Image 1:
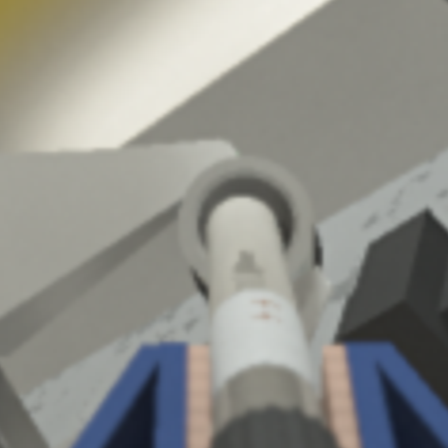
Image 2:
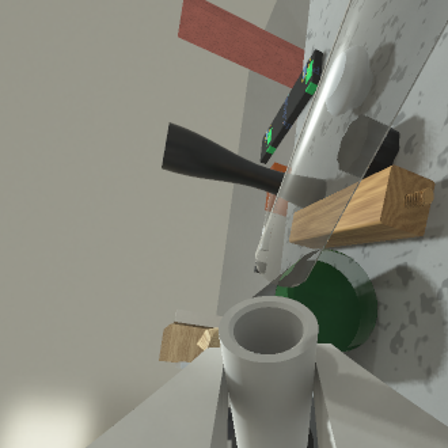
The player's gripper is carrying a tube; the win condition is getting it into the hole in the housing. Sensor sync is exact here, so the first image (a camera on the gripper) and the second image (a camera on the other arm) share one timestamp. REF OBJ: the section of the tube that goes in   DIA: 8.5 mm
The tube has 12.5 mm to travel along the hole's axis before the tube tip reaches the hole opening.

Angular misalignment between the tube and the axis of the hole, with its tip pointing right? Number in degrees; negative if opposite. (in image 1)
-4
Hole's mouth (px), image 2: [268, 325]
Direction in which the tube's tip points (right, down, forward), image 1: [0.02, -0.05, 1.00]
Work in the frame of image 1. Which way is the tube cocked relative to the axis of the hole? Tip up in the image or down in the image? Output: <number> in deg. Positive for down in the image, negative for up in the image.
-21
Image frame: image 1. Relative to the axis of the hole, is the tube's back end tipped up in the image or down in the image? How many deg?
21° down
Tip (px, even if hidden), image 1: [242, 230]
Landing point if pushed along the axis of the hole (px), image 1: [246, 243]
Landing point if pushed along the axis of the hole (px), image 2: [280, 330]
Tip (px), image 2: [280, 268]
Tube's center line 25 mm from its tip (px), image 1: [250, 289]
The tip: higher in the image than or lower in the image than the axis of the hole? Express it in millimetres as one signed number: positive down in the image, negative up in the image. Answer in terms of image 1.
2.5
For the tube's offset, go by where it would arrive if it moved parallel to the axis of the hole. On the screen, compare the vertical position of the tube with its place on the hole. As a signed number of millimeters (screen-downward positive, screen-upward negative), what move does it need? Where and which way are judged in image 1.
-2.5 mm
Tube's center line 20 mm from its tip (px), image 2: [342, 133]
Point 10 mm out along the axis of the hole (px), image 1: [241, 212]
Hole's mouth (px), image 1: [245, 223]
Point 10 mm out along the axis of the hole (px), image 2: [266, 278]
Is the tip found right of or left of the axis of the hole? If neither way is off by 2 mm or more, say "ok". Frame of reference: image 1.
ok
